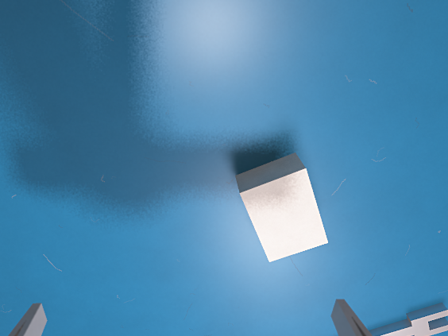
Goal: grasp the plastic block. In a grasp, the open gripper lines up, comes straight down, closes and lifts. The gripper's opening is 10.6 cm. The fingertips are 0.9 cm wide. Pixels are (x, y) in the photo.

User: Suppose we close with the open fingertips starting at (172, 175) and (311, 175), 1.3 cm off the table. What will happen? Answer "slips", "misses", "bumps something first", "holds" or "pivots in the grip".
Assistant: slips
